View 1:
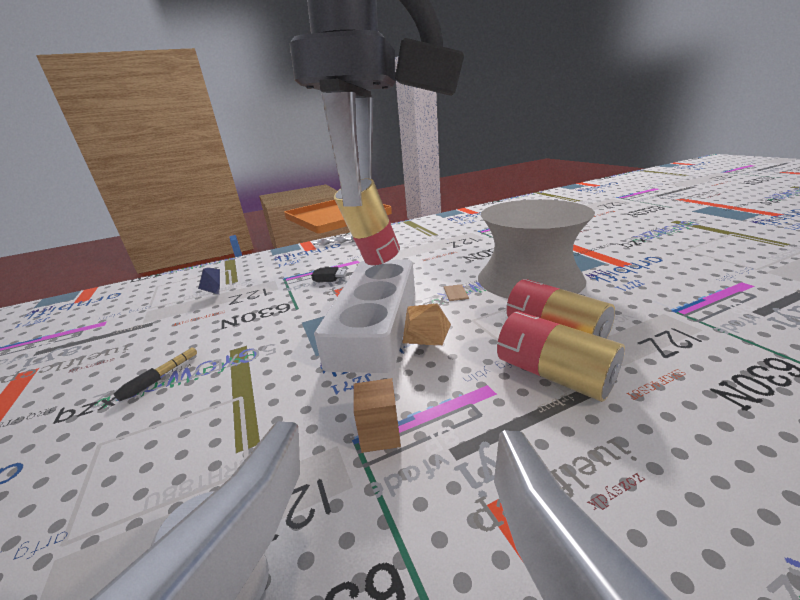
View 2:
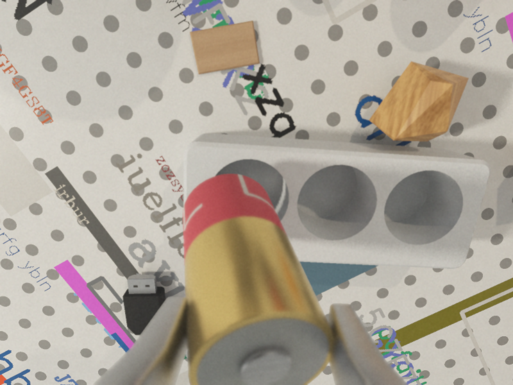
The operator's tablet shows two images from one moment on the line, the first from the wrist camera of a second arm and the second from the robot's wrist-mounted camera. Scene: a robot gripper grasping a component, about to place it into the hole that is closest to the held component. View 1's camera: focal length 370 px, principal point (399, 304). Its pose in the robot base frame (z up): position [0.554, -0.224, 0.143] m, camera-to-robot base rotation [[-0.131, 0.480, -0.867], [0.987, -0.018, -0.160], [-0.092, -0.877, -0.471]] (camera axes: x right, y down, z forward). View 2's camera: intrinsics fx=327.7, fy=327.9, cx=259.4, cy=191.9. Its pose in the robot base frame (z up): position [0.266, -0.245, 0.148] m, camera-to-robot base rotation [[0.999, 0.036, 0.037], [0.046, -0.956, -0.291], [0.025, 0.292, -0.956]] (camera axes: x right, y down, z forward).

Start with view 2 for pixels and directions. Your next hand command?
Swing the component's rear end 13 degrees left and 12 degrees towards the camera, pivoting on its leading end. Move the component 8 mm right and 2 mm towards the camera. Then guide it straight in.
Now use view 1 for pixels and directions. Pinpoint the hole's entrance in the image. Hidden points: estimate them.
(384, 271)
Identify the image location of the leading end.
(382, 254)
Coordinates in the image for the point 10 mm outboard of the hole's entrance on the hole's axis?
(382, 260)
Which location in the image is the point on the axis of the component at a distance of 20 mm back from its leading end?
(373, 234)
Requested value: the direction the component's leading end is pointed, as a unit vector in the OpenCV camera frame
[0.33, 0.73, 0.59]
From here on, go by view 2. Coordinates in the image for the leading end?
(227, 212)
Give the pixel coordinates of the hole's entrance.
(248, 198)
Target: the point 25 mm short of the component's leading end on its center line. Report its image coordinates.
(238, 256)
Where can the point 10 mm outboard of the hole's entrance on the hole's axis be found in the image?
(248, 207)
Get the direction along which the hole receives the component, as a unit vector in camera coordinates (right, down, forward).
[-0.02, -0.29, 0.96]
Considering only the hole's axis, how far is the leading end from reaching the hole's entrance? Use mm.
13 mm
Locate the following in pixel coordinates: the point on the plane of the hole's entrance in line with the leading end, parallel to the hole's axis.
(229, 201)
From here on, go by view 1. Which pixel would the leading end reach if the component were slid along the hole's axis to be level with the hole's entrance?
(383, 267)
